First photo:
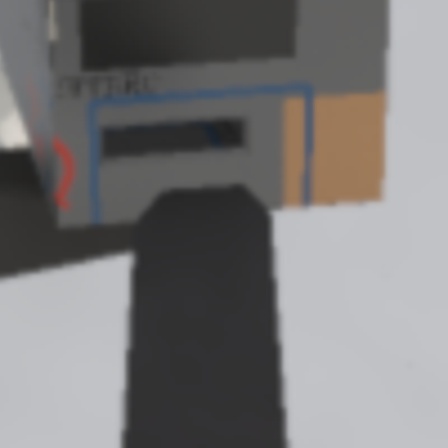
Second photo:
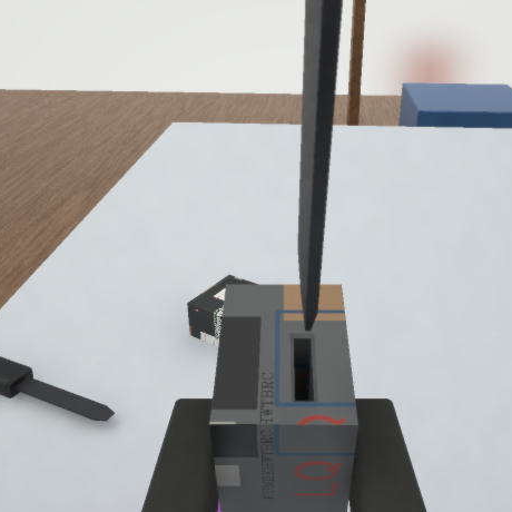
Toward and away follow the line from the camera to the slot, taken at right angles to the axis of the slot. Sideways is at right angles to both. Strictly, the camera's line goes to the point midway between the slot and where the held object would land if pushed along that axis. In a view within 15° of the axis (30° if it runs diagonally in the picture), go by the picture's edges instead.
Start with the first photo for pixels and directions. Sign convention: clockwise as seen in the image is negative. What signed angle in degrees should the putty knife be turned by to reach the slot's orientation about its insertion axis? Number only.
-4
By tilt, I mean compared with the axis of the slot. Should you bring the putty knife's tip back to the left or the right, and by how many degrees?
The left, 10°
